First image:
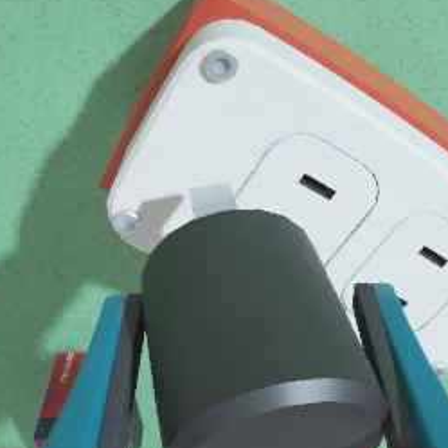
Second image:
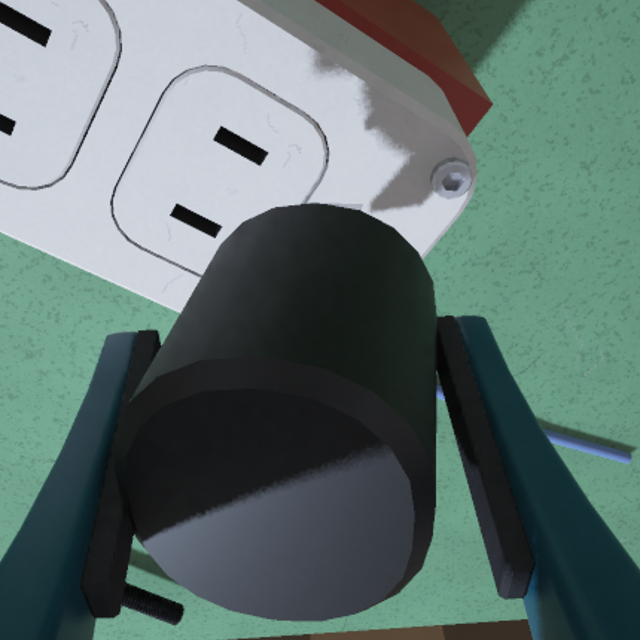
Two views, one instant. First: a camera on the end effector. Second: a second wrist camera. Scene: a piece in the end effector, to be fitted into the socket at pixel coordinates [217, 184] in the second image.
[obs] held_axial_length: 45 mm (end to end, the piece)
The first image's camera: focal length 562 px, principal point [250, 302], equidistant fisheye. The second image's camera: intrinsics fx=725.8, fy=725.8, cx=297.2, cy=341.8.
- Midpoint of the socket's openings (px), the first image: [297, 213]
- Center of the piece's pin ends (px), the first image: [211, 220]
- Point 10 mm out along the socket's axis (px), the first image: [303, 242]
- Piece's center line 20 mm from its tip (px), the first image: [235, 306]
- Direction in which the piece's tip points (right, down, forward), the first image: [-0.22, -0.69, 0.69]
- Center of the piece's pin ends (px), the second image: [336, 255]
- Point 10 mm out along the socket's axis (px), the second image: [213, 222]
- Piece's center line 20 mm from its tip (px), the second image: [314, 339]
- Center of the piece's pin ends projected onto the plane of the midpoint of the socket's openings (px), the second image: [331, 215]
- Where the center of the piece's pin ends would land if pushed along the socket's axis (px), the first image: [212, 191]
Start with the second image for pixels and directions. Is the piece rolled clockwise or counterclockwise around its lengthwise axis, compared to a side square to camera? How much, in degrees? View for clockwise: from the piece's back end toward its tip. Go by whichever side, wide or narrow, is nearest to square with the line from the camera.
13° counterclockwise
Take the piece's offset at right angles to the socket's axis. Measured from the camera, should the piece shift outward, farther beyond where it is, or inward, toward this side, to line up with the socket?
Inward
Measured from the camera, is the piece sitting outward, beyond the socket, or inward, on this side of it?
Outward
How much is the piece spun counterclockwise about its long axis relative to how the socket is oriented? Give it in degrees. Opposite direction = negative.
34
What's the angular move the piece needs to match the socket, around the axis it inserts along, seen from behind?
34 degrees clockwise
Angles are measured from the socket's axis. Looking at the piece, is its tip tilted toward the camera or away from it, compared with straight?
away
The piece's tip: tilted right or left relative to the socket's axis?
Right
